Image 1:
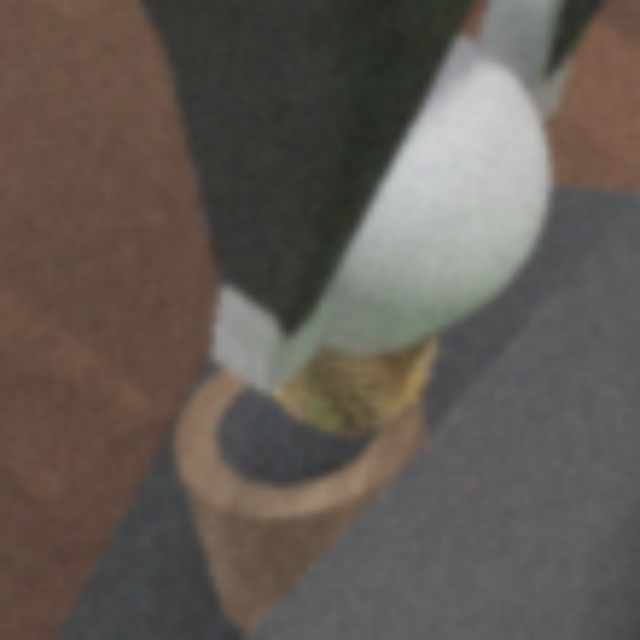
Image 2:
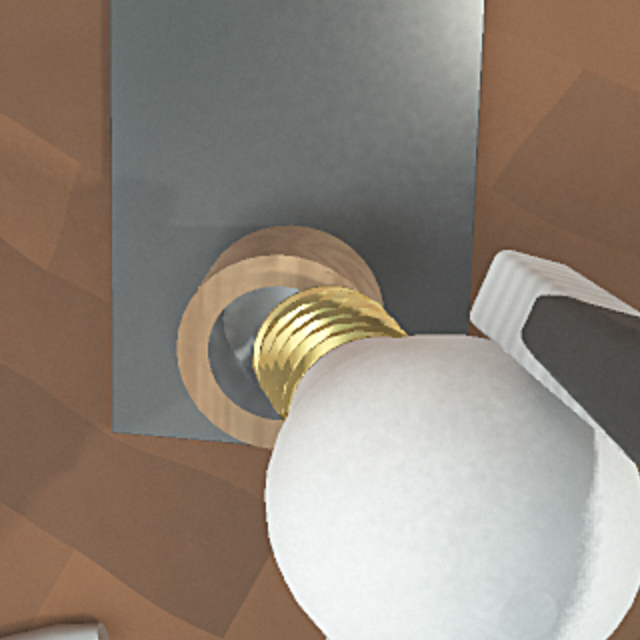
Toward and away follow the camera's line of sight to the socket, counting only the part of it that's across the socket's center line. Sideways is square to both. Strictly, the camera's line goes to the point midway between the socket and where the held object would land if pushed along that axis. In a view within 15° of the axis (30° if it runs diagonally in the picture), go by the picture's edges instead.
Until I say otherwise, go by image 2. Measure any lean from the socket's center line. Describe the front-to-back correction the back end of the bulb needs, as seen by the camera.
Leaning toward the camera
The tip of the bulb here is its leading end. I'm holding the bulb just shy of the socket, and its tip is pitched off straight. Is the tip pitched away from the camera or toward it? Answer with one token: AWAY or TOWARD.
TOWARD
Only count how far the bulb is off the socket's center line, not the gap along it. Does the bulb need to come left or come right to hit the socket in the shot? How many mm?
Left, 5 mm
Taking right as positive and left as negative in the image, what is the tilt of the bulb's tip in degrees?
-20°
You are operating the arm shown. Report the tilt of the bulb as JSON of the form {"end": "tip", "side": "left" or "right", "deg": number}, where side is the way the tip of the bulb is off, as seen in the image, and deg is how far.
{"end": "tip", "side": "left", "deg": 20}
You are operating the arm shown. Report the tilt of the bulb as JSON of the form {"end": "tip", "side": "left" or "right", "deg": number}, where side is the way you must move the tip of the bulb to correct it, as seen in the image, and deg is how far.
{"end": "tip", "side": "right", "deg": 20}
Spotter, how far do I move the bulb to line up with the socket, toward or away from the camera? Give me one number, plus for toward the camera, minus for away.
-4 mm
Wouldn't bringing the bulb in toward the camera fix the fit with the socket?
No
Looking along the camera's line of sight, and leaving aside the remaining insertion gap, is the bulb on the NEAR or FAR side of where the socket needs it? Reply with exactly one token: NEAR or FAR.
NEAR
